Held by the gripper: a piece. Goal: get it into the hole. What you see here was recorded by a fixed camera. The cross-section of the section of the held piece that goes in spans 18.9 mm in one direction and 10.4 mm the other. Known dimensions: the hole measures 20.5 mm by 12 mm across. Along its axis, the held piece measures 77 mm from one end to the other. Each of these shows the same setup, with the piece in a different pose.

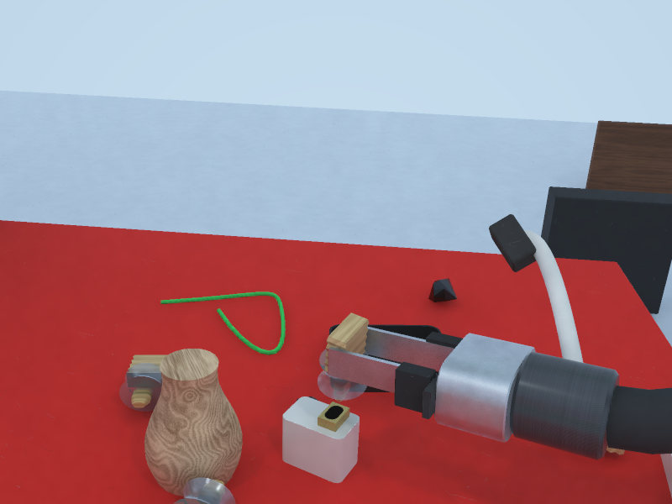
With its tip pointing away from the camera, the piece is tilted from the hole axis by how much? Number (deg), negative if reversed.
7
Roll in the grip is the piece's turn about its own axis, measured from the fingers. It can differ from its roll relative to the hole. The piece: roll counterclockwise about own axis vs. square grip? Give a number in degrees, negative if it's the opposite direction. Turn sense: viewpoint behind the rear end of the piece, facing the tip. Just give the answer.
1
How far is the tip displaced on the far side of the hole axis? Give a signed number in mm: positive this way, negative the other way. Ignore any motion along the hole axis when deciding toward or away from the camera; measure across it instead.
-4
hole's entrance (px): (334, 412)
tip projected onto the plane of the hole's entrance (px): (339, 415)

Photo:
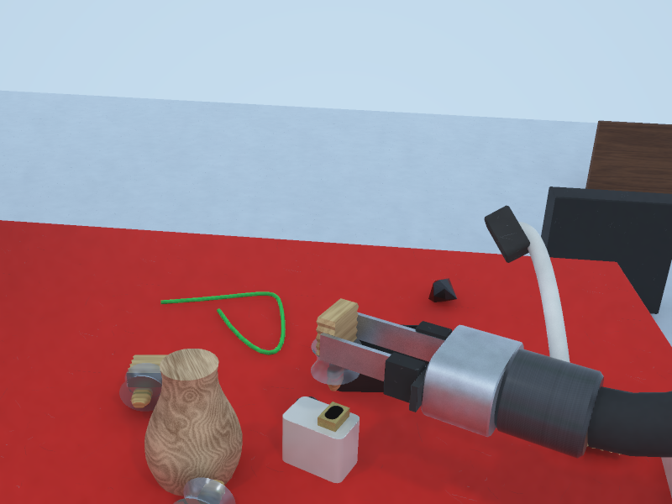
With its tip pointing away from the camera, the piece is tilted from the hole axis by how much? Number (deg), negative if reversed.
0
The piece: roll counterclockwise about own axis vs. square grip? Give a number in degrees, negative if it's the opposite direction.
0
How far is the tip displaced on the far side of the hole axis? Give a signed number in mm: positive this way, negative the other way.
0
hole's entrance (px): (334, 412)
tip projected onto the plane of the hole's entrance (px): (334, 412)

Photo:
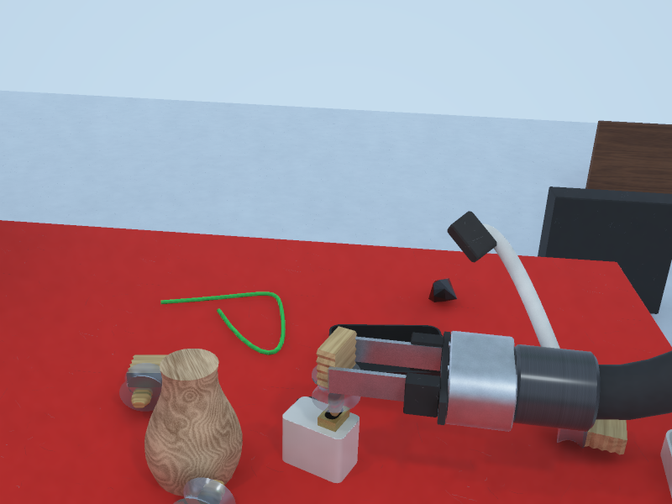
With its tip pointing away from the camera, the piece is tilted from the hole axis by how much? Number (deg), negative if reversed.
3
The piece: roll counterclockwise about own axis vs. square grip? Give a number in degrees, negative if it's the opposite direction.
-17
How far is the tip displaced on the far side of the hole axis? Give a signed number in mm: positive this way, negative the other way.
0
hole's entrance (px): (334, 412)
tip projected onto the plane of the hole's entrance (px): (336, 412)

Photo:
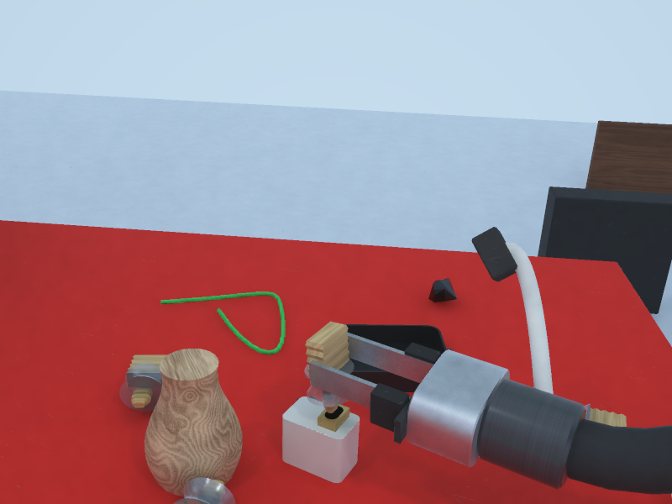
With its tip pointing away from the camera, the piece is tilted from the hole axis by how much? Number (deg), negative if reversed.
-3
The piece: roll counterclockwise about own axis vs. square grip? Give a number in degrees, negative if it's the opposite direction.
1
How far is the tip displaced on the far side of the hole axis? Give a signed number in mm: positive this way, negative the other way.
1
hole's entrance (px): (334, 412)
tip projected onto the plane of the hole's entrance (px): (332, 411)

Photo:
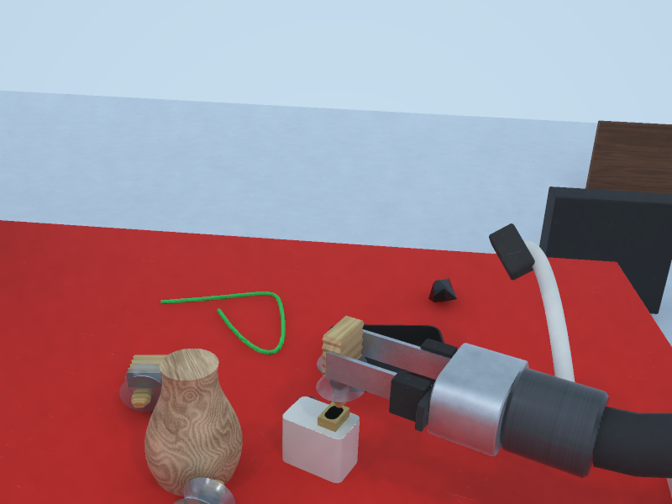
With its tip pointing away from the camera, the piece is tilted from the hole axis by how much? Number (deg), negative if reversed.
0
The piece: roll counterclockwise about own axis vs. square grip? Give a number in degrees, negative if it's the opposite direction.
0
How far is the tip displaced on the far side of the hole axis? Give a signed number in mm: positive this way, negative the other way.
-3
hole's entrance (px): (334, 412)
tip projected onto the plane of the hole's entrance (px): (339, 415)

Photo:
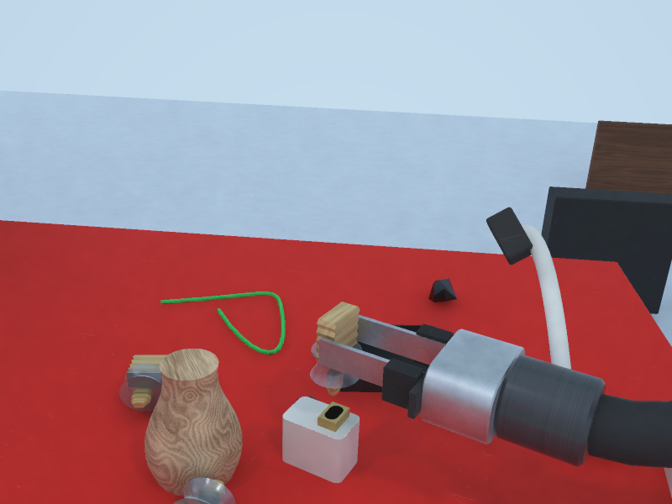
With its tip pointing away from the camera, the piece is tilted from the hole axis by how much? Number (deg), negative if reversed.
-2
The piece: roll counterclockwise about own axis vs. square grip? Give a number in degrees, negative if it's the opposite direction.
0
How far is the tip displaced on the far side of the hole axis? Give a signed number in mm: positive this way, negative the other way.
-6
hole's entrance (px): (334, 412)
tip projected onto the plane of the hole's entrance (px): (333, 416)

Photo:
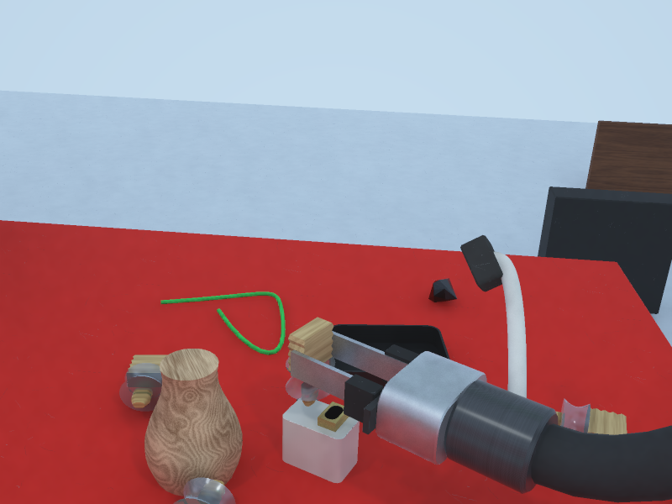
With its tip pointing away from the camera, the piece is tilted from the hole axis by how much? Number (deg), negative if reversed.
0
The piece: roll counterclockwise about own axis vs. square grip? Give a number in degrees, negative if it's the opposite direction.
0
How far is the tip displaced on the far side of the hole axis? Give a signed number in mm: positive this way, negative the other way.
10
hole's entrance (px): (334, 412)
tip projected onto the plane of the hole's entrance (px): (309, 404)

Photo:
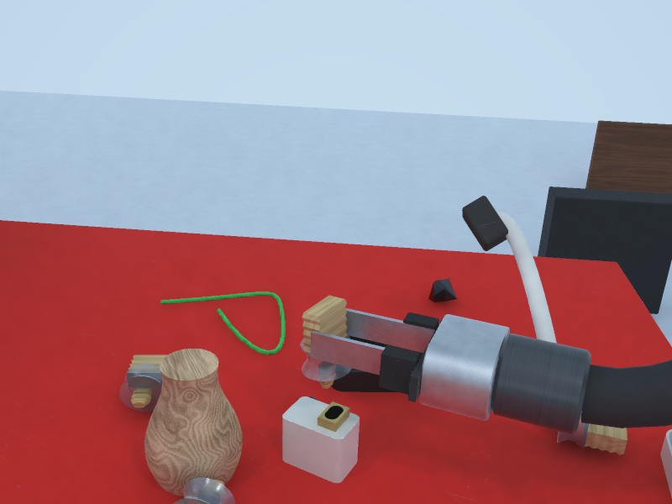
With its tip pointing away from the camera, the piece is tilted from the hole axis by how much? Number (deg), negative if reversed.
-2
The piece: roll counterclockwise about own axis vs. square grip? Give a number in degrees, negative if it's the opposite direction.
-11
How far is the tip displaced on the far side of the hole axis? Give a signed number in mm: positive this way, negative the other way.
1
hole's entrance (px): (334, 412)
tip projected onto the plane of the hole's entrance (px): (326, 411)
